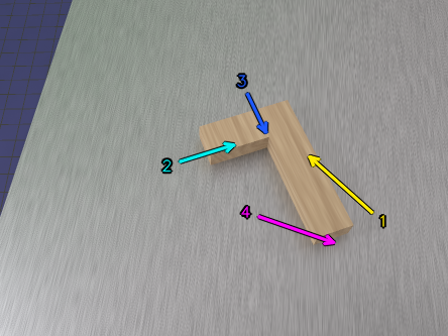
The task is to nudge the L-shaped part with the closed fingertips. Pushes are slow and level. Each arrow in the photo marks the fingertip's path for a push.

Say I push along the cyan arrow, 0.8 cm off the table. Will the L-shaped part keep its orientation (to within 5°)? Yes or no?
No
